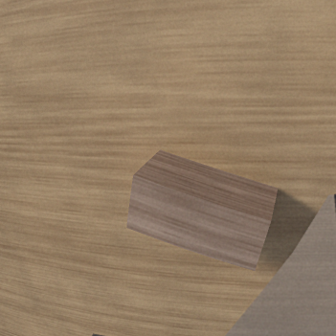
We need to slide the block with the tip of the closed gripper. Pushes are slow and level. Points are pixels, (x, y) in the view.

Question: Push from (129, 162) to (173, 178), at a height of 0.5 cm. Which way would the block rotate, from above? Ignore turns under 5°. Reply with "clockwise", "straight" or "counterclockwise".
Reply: straight
